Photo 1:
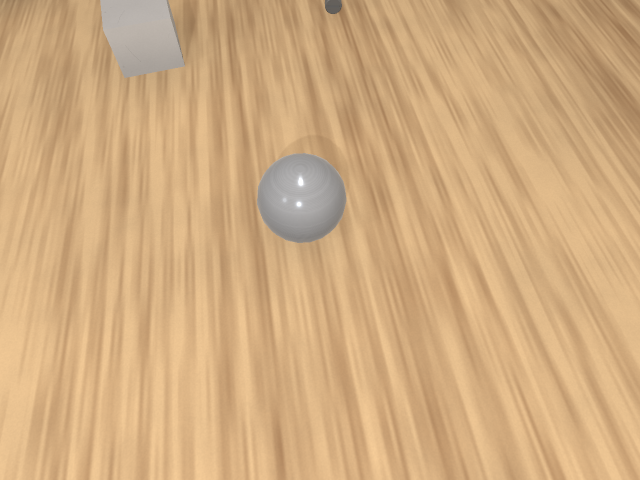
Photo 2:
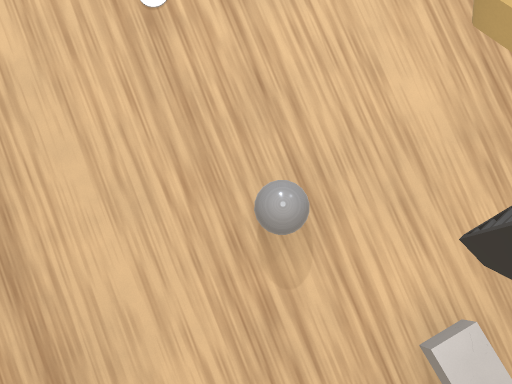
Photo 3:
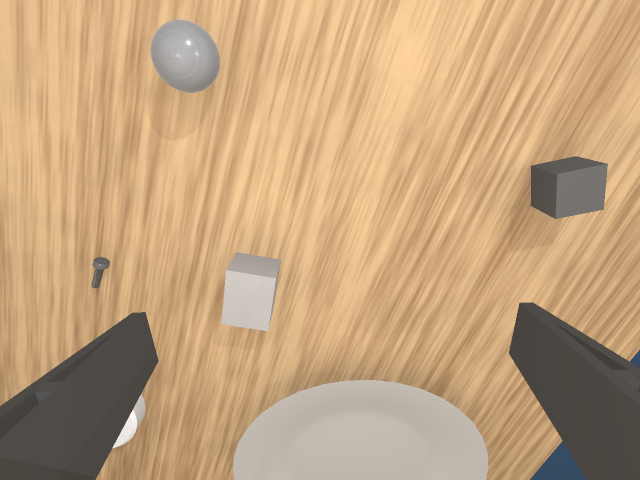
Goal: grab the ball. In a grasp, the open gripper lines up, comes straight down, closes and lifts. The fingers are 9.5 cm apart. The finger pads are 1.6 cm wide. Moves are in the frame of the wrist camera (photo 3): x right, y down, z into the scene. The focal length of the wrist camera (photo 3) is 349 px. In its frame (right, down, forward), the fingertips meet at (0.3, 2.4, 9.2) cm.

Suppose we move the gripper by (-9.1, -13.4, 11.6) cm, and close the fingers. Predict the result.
It's held firmly, and lifts cleanly.

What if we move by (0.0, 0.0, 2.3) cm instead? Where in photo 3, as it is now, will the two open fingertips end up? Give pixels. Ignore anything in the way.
(185, 317) and (474, 310)

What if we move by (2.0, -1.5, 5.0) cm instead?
(260, 265) and (494, 258)

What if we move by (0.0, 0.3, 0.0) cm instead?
(152, 347) and (513, 339)

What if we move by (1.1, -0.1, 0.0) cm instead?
(194, 332) and (556, 324)

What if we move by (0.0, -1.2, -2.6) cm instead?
(86, 312) and (592, 299)

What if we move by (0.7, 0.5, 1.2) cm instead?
(193, 341) and (514, 334)

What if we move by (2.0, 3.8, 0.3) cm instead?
(228, 472) and (581, 467)
